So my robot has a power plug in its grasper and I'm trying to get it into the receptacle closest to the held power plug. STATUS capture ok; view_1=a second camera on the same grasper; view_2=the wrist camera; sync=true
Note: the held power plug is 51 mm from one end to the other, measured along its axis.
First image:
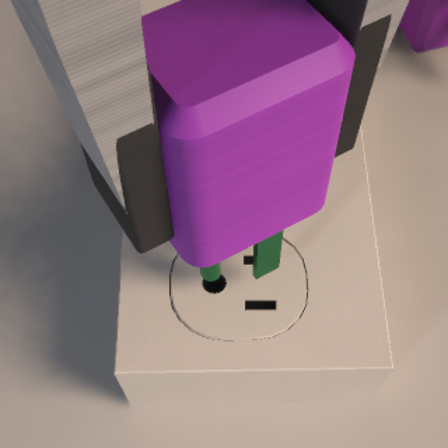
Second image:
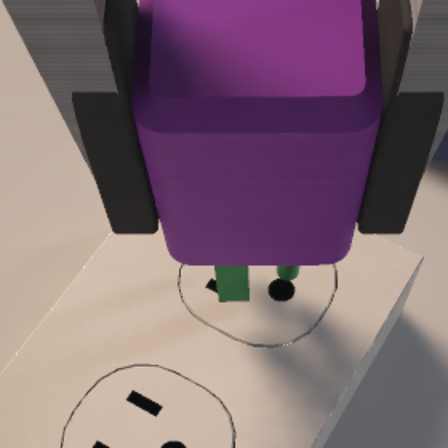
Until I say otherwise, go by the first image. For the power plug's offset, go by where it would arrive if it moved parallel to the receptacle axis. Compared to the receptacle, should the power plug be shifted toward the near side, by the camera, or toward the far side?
Toward the near side, 1.8 mm.
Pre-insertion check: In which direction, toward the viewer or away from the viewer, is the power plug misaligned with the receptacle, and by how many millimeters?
Away from the viewer, 1.8 mm
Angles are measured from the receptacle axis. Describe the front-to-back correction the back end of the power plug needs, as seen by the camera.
Leaning toward the camera
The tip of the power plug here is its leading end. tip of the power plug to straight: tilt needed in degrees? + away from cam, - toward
+2°
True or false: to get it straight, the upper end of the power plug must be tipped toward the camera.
True
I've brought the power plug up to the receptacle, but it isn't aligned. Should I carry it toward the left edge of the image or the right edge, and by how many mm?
The right edge, 1.5 mm
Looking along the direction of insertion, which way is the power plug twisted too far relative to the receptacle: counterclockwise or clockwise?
counterclockwise
